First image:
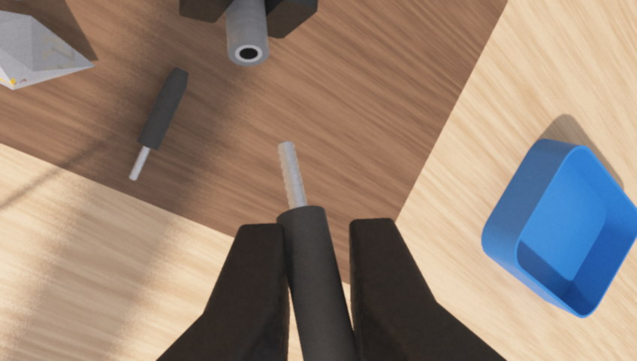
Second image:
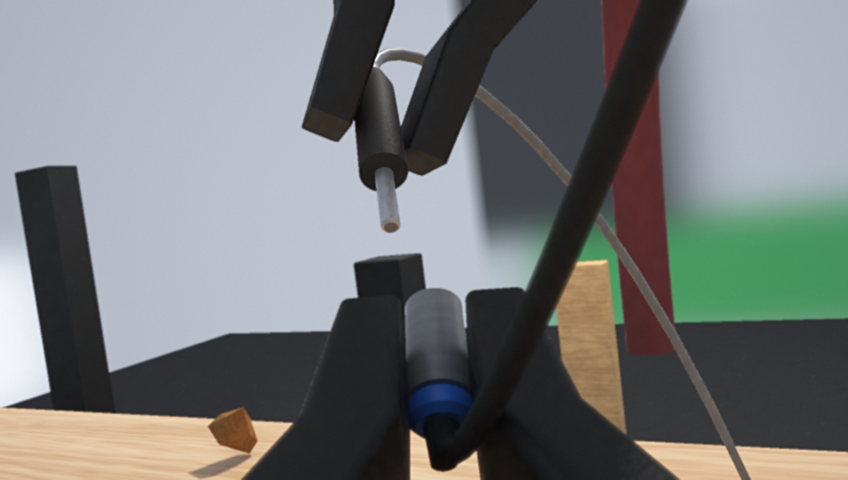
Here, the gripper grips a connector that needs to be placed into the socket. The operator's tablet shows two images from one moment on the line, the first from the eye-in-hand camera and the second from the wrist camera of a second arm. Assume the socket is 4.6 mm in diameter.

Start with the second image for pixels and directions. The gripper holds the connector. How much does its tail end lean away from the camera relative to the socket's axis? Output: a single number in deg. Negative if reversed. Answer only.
-3
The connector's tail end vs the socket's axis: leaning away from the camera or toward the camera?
Toward
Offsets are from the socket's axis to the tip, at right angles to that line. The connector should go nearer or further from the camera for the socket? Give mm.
Nearer, 0.8 mm.
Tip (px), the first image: (285, 143)
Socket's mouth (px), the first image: (248, 53)
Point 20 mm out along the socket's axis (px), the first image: (254, 125)
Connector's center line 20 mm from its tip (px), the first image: (302, 224)
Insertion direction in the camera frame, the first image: [-0.12, -0.91, 0.39]
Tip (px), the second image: (390, 227)
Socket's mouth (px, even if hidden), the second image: (433, 308)
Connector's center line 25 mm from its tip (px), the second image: (381, 153)
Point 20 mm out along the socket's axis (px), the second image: (428, 234)
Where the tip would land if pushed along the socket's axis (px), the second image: (390, 313)
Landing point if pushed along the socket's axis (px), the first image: (276, 60)
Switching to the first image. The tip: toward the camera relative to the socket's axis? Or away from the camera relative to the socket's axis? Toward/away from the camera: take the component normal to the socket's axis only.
Away
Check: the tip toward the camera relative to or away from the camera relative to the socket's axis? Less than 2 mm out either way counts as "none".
Away
